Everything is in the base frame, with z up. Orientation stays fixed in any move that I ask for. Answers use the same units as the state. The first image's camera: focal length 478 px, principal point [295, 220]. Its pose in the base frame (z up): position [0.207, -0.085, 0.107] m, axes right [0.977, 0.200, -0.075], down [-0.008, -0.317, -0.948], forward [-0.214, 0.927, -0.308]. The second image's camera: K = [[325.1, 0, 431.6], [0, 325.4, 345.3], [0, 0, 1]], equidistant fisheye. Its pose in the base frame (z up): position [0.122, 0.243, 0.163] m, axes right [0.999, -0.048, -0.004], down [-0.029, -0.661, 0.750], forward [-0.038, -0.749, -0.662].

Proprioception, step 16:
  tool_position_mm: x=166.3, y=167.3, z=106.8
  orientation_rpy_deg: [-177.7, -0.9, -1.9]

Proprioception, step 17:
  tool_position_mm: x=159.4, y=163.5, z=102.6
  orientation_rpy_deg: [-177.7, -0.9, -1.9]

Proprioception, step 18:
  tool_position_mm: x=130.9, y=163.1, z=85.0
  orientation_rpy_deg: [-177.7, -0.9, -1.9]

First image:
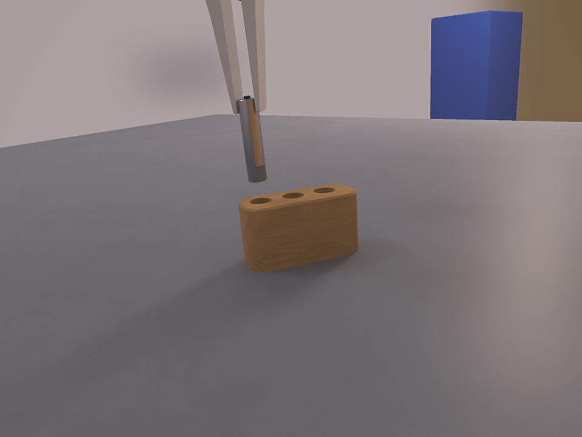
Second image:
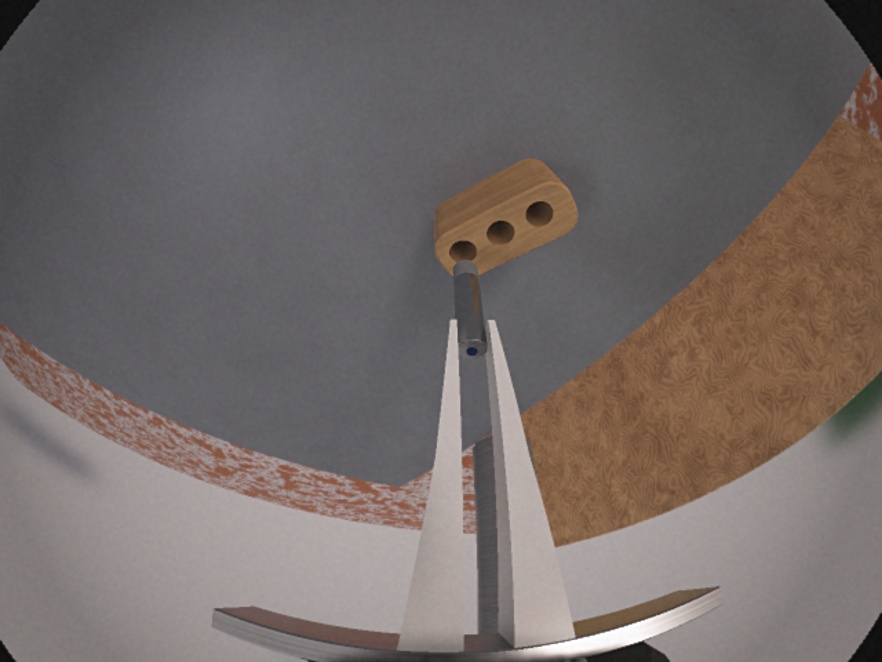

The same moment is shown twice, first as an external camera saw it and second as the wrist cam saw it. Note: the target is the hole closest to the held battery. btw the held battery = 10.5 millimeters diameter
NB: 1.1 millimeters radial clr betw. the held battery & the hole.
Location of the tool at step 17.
x=159.4, y=163.5, z=102.6
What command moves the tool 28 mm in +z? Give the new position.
x=130.9, y=163.1, z=113.0
